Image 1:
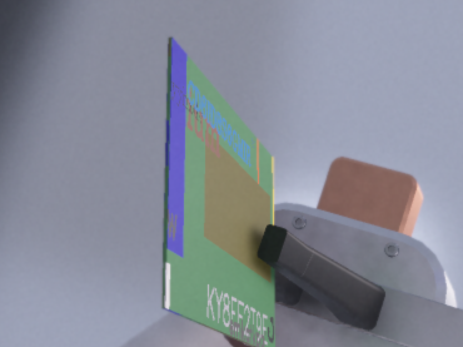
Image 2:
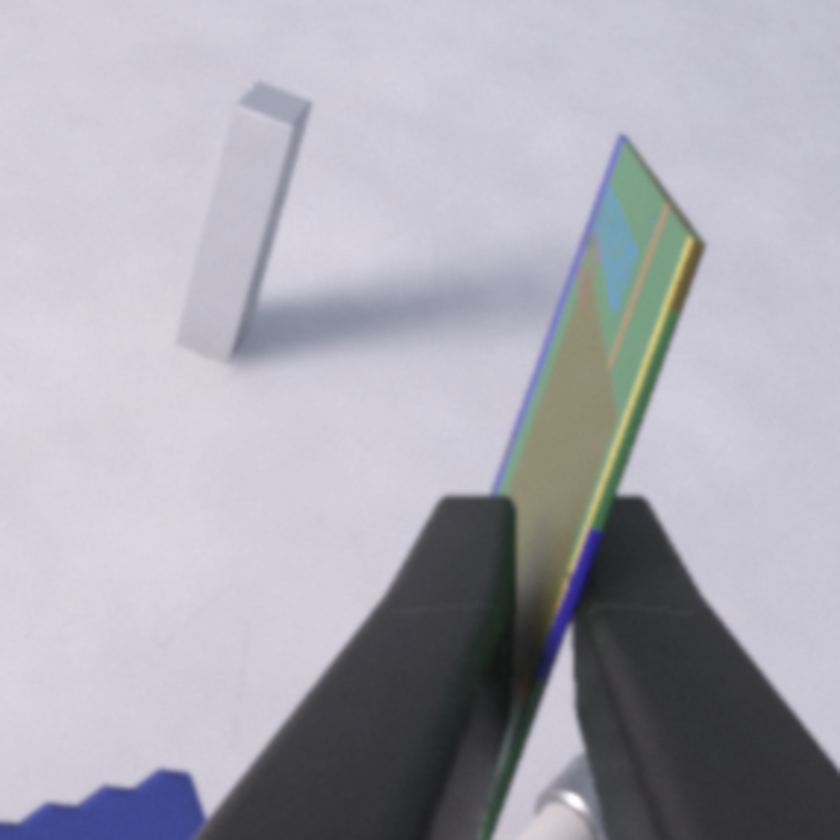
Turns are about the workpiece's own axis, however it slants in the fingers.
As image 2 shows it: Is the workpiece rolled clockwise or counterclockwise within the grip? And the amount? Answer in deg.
Clockwise, 20°
